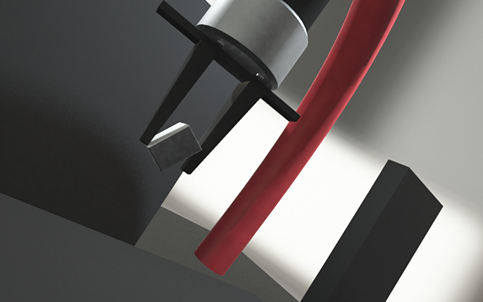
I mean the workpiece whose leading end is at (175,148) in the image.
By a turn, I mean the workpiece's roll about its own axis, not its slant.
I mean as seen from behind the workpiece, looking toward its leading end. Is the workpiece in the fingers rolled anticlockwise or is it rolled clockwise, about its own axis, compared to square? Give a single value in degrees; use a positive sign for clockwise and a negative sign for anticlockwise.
-25
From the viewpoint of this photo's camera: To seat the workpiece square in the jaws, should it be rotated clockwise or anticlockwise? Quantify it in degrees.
Anticlockwise, 25 deg
